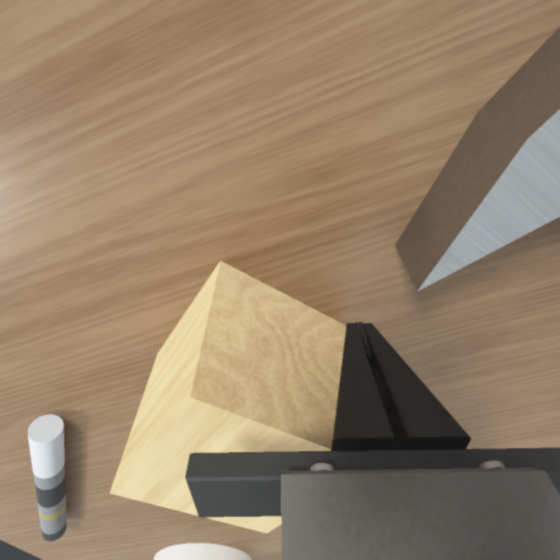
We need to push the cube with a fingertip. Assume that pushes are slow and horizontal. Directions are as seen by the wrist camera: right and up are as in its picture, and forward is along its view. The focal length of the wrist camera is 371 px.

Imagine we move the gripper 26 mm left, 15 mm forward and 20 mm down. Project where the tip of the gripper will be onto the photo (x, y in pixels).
(277, 379)

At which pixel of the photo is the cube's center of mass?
(243, 397)

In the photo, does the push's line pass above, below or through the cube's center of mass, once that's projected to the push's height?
Through it

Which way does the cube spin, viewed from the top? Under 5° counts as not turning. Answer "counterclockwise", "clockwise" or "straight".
straight

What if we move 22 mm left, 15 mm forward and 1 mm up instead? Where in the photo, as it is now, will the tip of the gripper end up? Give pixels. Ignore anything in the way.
(289, 322)

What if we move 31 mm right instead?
(451, 329)
